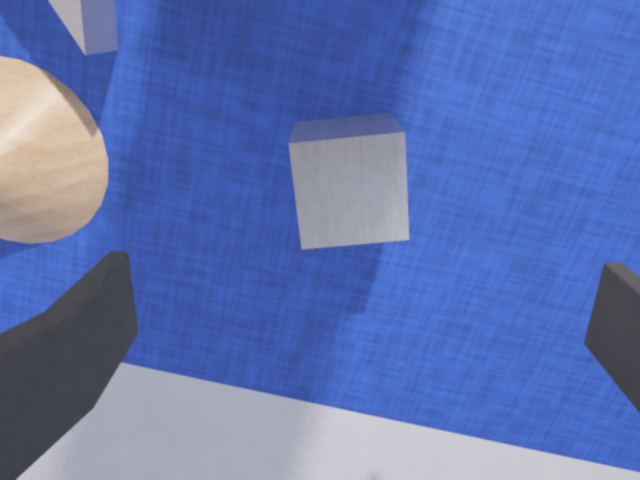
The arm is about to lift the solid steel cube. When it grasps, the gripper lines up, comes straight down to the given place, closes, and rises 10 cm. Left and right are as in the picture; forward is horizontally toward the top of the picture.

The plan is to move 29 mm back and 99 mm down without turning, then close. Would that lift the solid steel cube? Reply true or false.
false

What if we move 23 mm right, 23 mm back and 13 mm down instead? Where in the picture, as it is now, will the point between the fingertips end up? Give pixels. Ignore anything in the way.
(445, 351)

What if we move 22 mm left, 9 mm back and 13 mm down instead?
(271, 303)

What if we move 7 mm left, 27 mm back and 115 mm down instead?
(328, 226)
